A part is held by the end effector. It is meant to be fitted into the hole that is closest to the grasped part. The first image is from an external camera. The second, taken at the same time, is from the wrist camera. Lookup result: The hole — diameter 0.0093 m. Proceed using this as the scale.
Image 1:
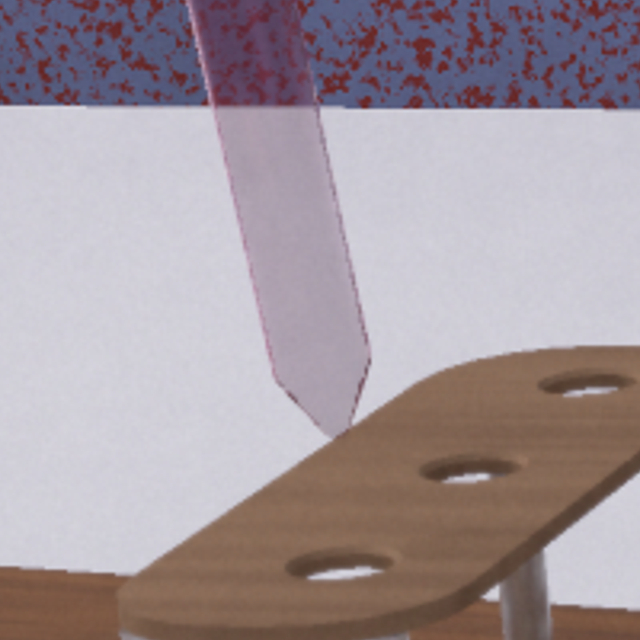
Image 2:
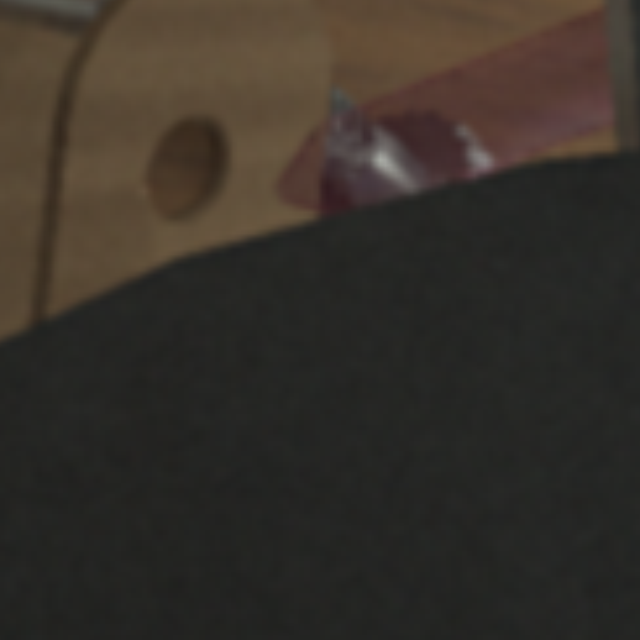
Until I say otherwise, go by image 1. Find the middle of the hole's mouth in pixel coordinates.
(343, 562)

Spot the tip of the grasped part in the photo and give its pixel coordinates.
(336, 430)

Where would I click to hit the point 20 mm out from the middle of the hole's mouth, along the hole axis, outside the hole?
(319, 343)

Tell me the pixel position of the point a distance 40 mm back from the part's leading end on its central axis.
(258, 77)

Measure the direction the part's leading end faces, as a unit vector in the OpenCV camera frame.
[0.11, 0.74, 0.67]

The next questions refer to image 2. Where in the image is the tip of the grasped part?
(285, 191)

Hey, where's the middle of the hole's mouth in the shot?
(189, 170)

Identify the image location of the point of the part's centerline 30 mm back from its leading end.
(529, 96)

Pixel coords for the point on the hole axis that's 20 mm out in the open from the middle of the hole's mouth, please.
(360, 215)

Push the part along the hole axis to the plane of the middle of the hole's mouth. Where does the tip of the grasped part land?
(181, 164)

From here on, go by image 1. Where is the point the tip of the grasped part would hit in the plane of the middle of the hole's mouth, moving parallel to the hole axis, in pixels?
(350, 564)

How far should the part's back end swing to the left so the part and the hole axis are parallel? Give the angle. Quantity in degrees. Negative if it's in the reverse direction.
-5

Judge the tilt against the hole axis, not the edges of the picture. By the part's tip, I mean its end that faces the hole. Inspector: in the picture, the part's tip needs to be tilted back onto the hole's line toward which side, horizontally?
Left

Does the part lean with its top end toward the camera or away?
toward

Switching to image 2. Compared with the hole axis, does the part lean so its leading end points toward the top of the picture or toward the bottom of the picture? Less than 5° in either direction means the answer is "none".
Down

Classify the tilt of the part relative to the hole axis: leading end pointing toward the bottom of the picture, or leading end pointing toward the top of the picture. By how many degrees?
Down, 24°
